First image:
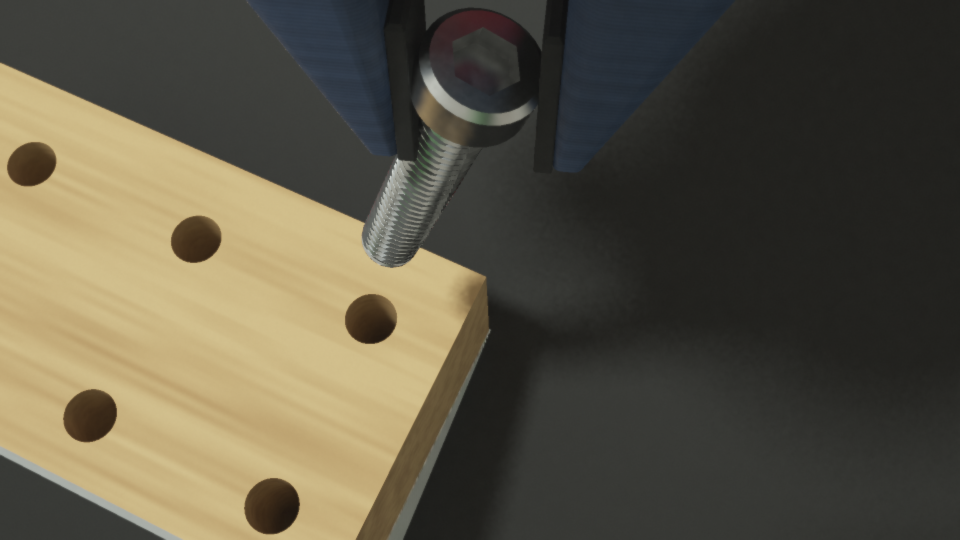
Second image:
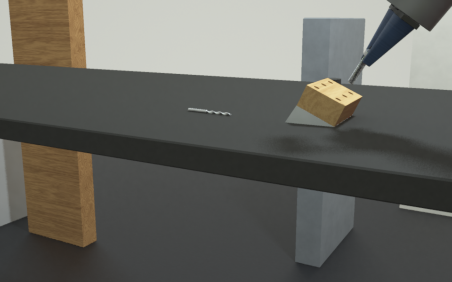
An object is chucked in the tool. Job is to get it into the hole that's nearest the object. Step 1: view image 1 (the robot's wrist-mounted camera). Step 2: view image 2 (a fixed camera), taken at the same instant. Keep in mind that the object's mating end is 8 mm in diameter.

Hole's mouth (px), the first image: (371, 318)
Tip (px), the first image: (389, 240)
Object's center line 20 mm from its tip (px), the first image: (422, 179)
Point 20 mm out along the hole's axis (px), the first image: (353, 276)
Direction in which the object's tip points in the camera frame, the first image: [-0.27, 0.33, 0.91]
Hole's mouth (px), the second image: (338, 99)
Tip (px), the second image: (350, 82)
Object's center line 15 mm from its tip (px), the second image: (356, 72)
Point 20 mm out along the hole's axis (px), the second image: (345, 85)
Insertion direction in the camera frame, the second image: [-0.37, 0.84, 0.39]
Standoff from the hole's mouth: 27.4 mm
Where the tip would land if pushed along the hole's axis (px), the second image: (340, 101)
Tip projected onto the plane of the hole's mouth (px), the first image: (407, 303)
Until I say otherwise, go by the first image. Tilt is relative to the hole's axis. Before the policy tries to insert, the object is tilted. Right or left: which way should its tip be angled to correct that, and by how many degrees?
Right, 16 degrees
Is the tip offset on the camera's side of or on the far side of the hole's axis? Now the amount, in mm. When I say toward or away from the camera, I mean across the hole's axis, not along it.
0.4 mm to the far side
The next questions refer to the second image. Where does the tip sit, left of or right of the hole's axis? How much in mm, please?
3.9 mm right
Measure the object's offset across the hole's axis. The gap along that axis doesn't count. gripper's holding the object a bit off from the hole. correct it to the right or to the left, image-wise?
to the left
